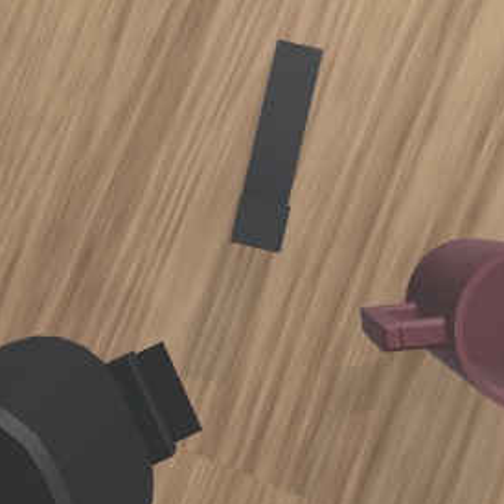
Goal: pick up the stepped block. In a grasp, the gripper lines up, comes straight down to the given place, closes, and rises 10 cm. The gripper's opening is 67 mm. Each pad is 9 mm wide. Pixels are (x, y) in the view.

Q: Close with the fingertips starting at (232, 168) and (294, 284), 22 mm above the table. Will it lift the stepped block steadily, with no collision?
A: Yes
